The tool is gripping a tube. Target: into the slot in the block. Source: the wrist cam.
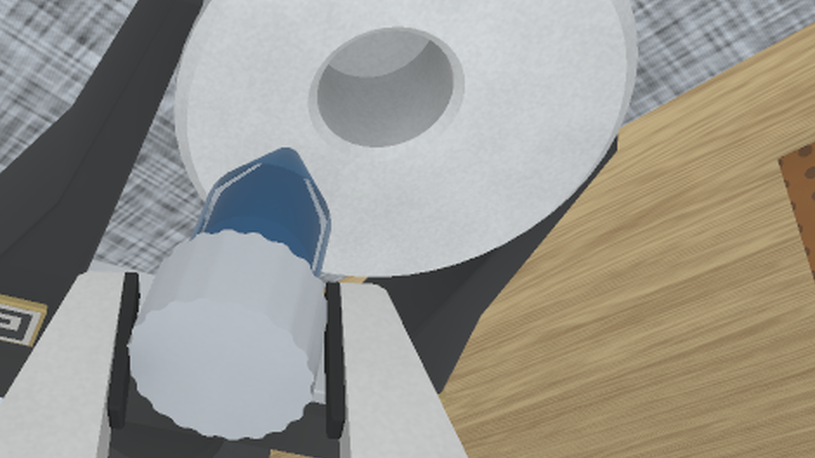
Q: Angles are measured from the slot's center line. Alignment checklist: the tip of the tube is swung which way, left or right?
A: right
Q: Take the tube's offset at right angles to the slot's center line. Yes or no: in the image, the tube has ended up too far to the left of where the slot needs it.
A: Yes
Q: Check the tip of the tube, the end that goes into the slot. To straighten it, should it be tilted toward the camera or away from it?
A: Toward the camera
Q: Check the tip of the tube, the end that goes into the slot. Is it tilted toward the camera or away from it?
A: Away from it
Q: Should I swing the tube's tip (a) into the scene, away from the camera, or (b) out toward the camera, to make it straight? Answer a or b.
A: b
